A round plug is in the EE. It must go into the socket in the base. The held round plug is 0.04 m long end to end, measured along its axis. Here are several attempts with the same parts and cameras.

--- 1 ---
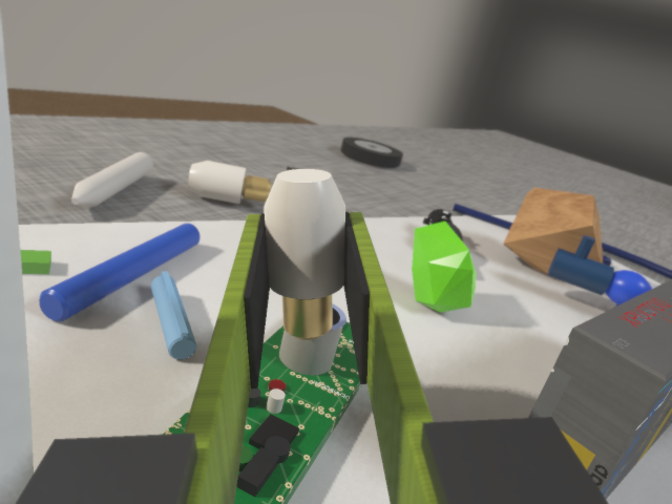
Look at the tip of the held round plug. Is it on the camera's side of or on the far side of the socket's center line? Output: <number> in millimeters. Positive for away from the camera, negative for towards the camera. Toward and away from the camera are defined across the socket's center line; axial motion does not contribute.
-11.6
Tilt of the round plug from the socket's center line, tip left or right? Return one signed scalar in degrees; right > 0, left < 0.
+13.3

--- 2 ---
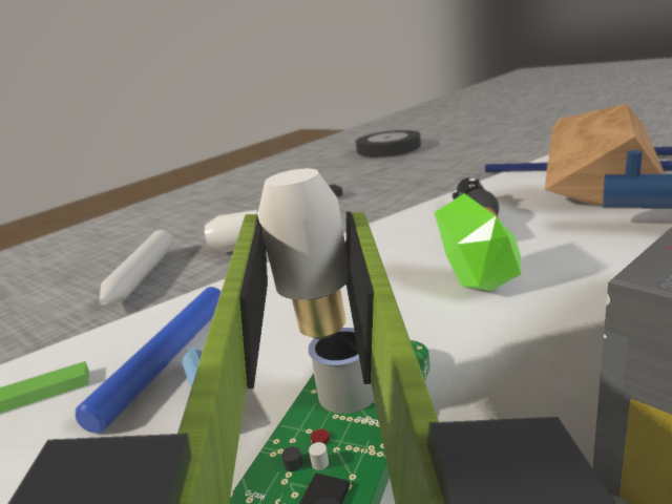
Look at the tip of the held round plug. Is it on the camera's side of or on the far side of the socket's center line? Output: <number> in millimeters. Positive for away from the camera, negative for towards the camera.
+2.2
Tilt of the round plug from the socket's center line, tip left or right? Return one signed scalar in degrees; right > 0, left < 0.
+2.0

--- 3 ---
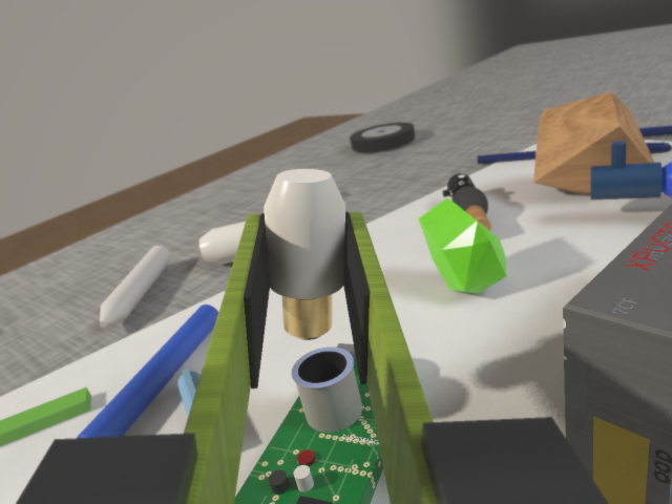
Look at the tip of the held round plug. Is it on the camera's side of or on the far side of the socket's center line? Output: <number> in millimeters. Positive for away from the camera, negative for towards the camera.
+1.3
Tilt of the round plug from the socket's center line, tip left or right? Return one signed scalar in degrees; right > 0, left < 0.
-11.7

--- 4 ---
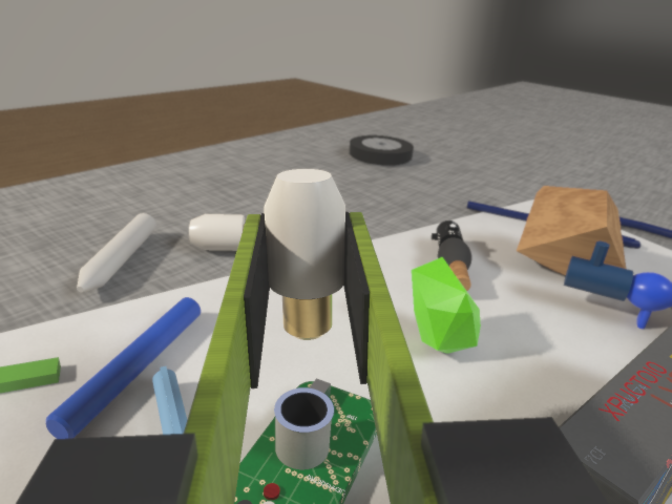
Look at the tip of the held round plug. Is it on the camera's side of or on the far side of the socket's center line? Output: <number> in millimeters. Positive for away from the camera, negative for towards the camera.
0.0
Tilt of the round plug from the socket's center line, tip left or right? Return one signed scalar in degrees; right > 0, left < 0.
+3.6

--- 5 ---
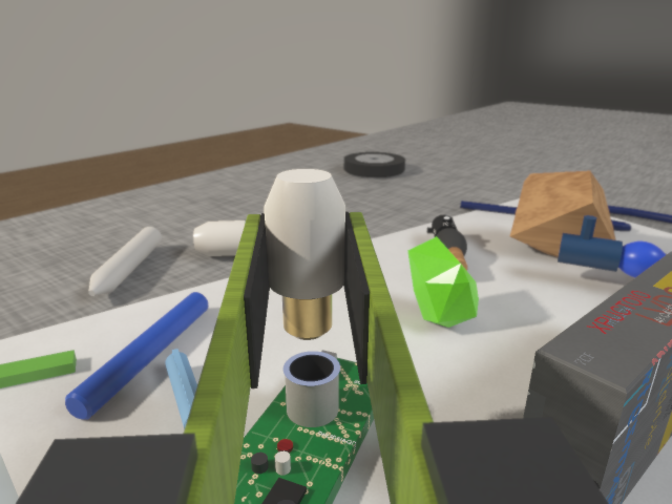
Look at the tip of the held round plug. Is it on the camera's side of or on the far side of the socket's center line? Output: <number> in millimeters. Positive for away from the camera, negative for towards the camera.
-11.6
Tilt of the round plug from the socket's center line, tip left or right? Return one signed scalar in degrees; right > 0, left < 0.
0.0

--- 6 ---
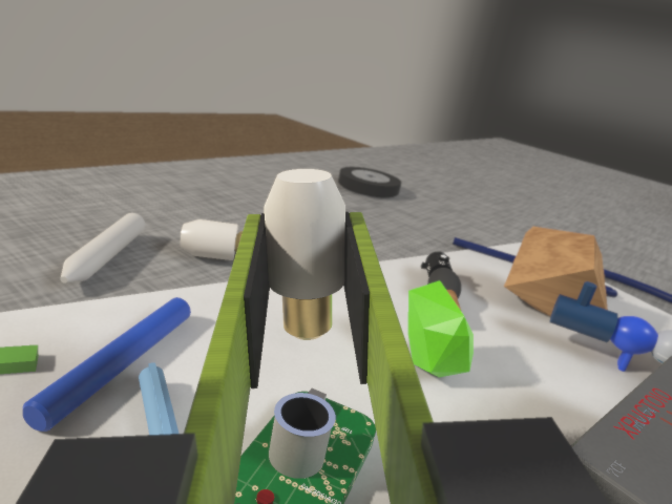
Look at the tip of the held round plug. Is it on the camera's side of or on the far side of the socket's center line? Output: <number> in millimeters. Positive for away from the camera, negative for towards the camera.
+2.3
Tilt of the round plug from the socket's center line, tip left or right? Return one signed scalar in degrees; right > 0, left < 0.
+10.3

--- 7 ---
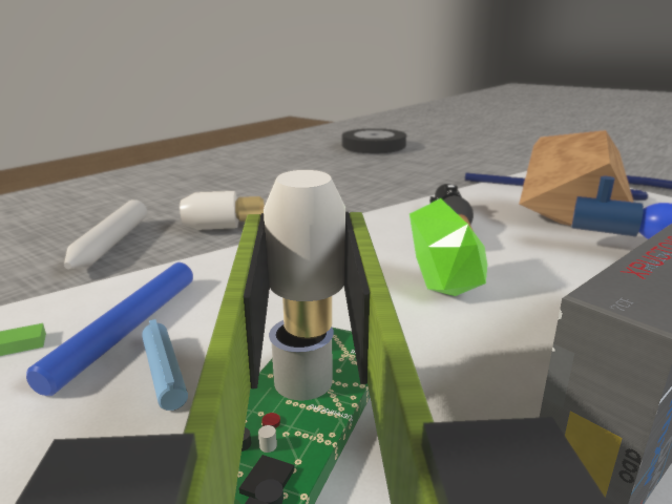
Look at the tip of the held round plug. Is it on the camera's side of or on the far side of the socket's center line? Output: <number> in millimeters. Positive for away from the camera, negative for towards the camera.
+0.2
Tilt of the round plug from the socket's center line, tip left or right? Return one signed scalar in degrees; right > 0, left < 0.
-0.5

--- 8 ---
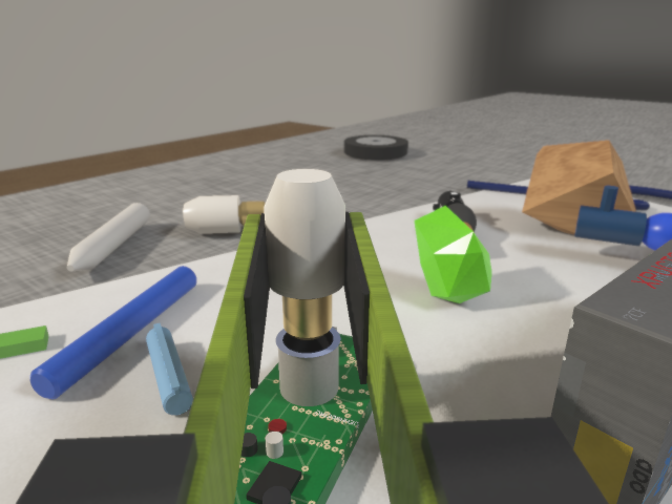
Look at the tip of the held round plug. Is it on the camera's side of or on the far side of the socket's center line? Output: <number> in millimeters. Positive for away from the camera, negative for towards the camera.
0.0
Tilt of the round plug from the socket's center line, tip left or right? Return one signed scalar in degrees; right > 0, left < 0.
0.0
